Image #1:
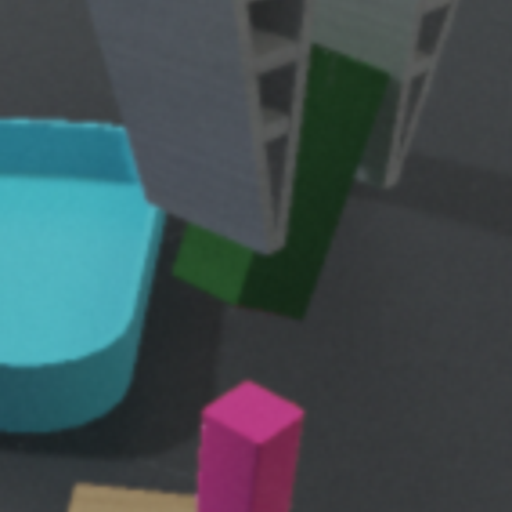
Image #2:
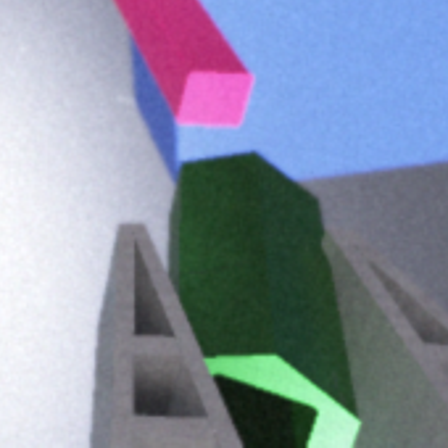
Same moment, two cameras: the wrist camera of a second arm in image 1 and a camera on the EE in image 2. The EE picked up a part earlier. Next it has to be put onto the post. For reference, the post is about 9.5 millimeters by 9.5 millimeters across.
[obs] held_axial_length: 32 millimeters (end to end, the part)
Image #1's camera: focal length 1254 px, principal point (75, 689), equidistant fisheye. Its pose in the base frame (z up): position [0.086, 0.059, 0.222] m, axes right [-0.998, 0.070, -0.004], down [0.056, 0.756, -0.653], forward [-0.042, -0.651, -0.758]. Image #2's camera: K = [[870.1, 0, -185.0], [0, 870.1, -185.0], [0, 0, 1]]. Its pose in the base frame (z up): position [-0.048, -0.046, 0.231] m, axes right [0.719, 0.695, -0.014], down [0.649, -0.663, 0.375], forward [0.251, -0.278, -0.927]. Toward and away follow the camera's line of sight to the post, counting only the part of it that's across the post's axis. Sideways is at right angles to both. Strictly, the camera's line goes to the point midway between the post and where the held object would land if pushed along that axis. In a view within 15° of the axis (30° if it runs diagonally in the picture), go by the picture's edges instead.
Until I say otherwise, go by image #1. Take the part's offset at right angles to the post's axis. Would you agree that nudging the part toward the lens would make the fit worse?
No
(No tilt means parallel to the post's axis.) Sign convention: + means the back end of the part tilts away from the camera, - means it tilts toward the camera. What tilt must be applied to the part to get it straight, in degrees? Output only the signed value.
-17
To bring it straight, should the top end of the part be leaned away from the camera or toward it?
Lean it 17 degrees toward the camera.
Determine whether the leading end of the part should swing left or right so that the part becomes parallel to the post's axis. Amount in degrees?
13 deg right
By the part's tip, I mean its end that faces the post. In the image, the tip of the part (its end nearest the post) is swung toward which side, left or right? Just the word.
left
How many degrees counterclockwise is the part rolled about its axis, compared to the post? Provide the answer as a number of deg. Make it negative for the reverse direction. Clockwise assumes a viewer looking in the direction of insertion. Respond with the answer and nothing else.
1
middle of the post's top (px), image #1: (253, 411)
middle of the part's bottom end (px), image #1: (239, 289)
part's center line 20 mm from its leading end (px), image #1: (291, 138)
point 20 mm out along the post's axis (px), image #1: (267, 277)
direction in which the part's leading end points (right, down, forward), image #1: [-0.27, 0.80, 0.54]
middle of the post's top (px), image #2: (214, 99)
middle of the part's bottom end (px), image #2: (240, 206)
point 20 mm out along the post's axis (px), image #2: (279, 205)
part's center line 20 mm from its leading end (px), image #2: (249, 328)
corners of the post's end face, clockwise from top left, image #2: (189, 71), (254, 74), (239, 126), (176, 123)
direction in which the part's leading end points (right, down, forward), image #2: [0.38, -0.31, 0.87]
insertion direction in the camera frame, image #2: [0.01, -0.37, 0.93]
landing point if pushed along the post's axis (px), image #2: (196, 126)
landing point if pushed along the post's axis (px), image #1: (231, 389)
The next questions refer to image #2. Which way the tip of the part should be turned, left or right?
It should be turned to the left.
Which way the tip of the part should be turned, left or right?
It should be turned to the left.
